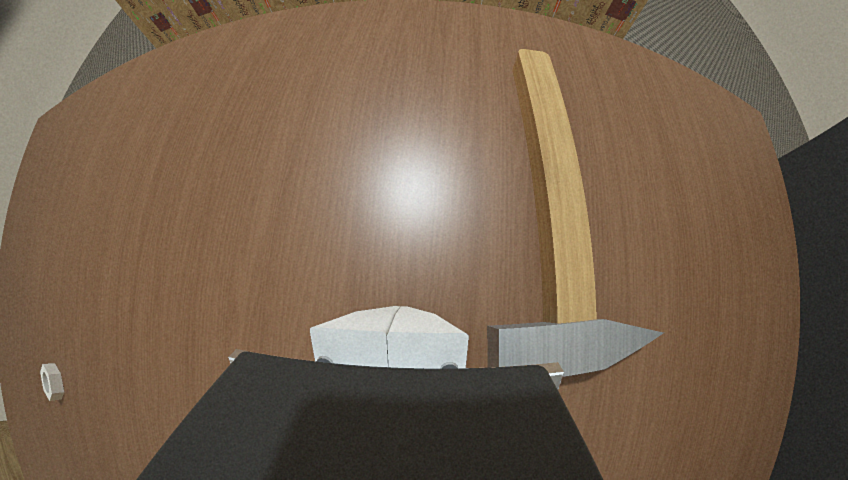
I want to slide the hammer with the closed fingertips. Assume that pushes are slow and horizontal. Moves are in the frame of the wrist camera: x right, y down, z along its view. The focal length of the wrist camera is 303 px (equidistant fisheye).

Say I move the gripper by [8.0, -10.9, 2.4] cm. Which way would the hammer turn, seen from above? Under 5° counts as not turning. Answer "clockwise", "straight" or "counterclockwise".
clockwise

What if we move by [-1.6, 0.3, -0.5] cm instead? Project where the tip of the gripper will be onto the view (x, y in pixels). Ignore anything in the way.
[361, 328]
